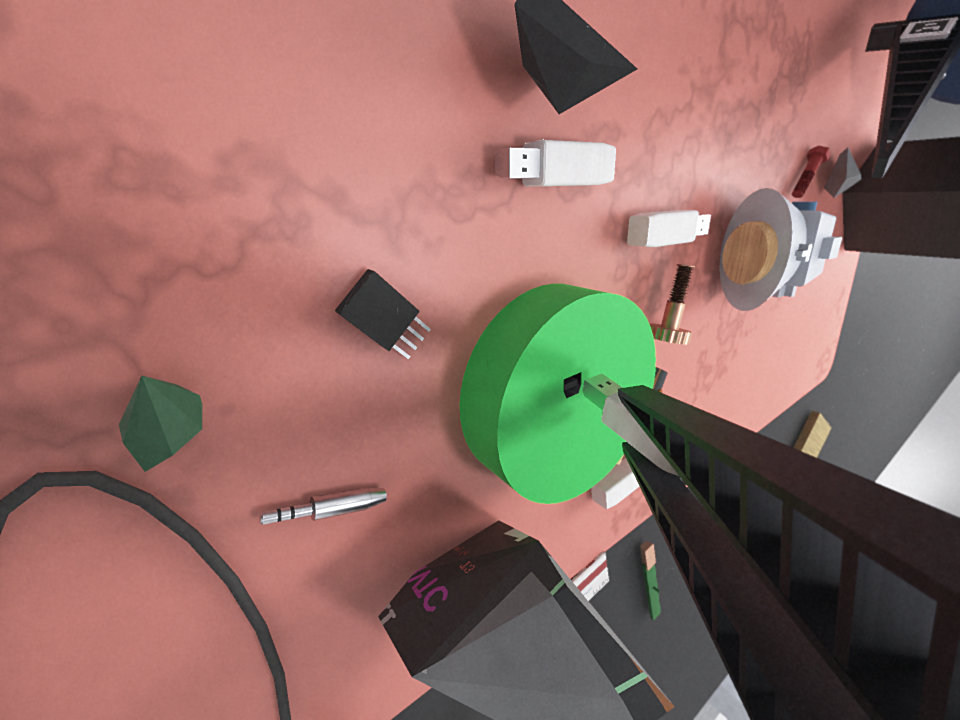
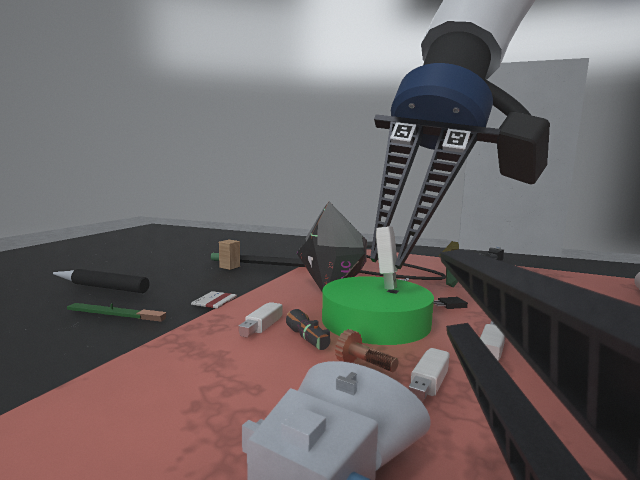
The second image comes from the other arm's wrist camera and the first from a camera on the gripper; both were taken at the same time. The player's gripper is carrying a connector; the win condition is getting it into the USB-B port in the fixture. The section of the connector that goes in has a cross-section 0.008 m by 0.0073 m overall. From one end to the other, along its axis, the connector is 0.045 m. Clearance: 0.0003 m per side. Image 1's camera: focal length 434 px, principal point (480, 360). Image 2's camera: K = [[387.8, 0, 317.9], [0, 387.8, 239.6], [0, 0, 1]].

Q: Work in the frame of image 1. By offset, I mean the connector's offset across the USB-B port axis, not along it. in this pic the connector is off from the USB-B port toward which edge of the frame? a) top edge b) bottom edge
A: a
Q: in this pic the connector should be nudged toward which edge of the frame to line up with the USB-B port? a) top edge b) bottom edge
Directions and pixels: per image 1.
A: b
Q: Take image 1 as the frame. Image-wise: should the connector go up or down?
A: Down
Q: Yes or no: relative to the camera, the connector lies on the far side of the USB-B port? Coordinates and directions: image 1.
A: Yes
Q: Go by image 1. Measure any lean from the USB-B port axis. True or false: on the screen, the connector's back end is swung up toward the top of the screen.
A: False
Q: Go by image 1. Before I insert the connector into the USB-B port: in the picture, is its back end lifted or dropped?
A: Dropped
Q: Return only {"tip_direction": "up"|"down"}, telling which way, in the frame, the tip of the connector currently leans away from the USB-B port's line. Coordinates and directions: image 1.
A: {"tip_direction": "up"}
